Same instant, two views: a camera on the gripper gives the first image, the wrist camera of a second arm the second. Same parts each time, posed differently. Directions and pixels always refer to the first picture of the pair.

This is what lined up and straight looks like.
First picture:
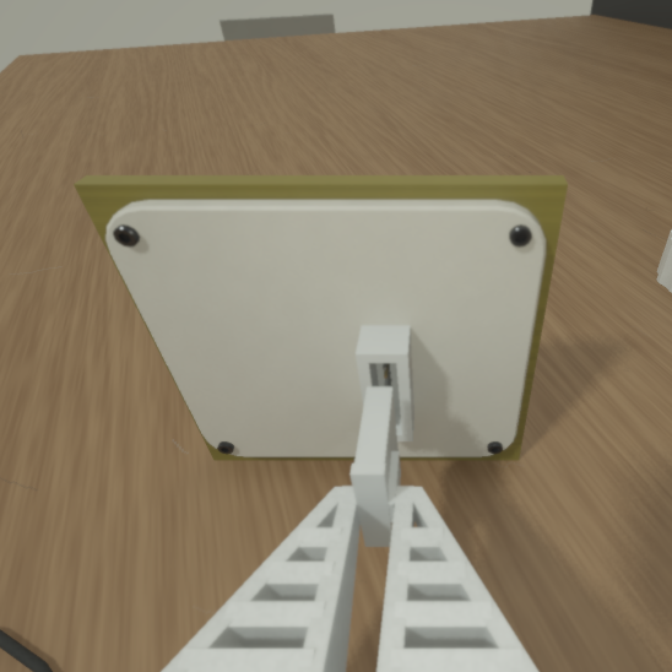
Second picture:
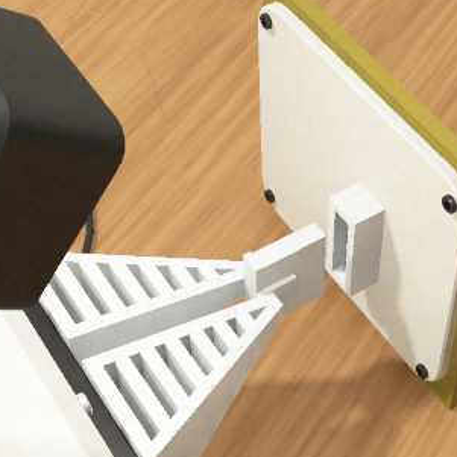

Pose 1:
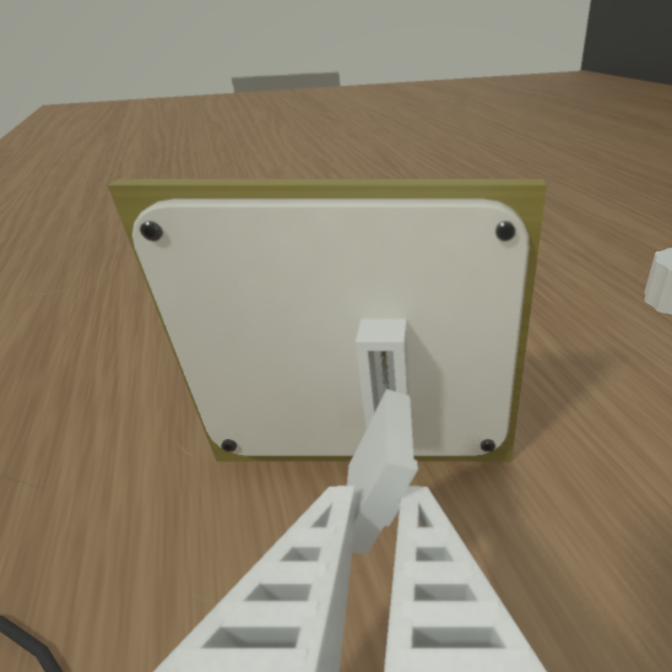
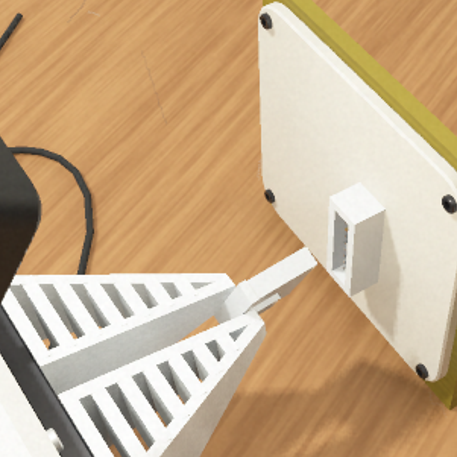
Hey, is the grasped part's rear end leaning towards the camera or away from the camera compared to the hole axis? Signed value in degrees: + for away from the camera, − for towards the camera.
-3.4
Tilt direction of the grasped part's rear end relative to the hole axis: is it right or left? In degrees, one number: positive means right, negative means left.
4.9
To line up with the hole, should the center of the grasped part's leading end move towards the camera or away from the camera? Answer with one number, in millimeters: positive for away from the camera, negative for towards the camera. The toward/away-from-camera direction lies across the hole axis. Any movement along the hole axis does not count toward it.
-0.1
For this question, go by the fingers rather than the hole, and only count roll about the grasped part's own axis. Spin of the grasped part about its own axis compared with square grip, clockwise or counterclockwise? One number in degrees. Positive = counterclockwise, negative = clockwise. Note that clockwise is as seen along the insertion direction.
-24.5
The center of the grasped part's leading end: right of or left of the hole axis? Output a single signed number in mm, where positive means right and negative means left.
0.0
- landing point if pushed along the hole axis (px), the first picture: (383, 391)
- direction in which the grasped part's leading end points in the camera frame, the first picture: [-0.09, -0.52, 0.85]
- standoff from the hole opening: 12.5 mm

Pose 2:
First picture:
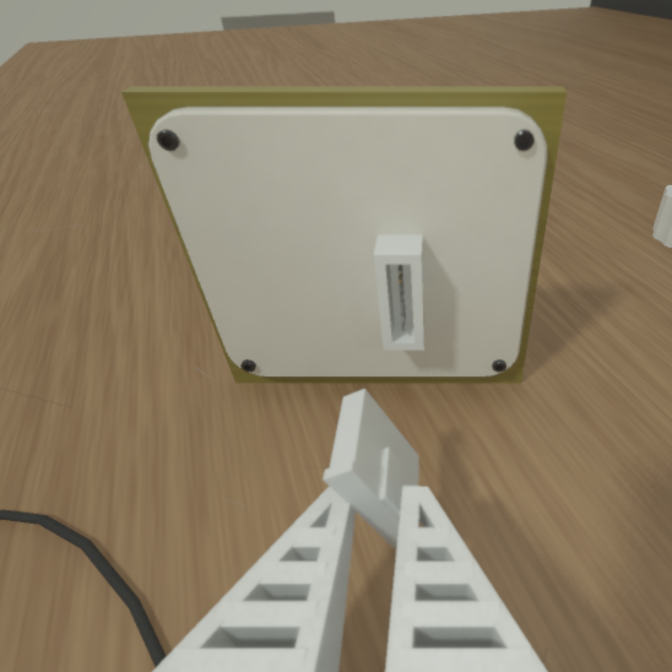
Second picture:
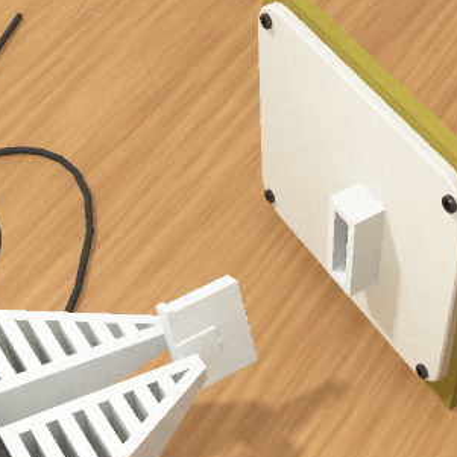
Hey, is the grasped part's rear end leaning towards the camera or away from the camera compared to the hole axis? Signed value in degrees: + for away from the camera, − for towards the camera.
-3.8
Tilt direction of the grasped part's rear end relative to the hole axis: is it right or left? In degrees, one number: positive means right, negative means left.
0.9
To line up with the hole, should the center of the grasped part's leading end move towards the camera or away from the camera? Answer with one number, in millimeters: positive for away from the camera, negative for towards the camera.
-11.8
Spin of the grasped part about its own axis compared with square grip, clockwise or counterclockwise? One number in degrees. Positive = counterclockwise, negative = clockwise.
25.8
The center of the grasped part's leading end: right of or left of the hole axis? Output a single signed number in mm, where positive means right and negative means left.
-0.9
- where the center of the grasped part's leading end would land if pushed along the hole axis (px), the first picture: (393, 342)
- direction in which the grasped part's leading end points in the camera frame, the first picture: [-0.03, -0.58, 0.81]
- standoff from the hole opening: 26.9 mm
